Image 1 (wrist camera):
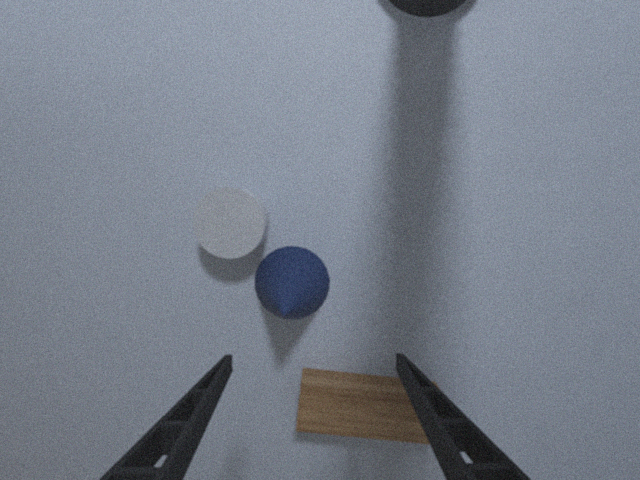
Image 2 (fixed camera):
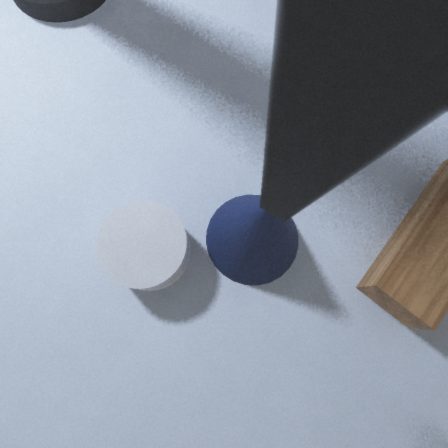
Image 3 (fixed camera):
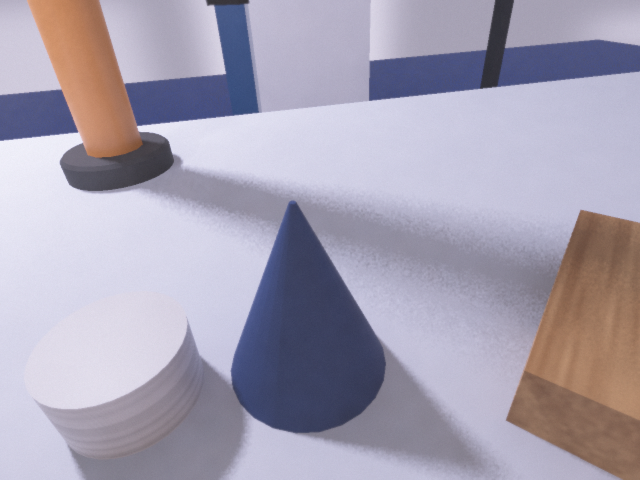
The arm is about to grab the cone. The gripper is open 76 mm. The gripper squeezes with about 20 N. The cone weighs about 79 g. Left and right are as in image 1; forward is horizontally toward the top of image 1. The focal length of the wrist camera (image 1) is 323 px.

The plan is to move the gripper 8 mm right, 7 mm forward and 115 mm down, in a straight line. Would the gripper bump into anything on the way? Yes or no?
Yes
